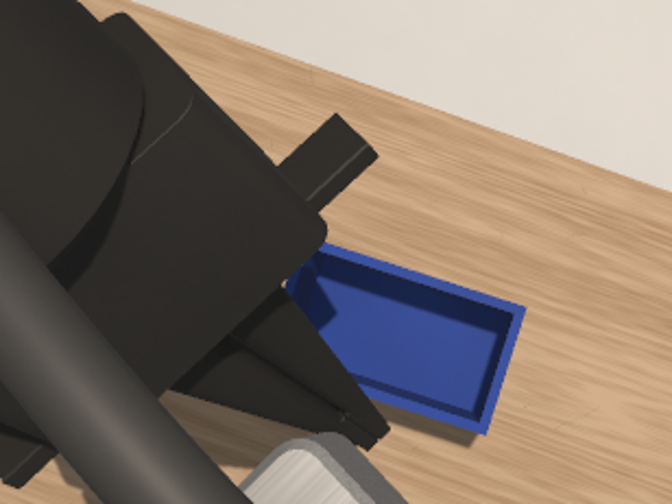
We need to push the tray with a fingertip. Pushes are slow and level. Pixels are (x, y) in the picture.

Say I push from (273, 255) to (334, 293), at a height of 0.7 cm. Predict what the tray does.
It slides along with almost no turn.
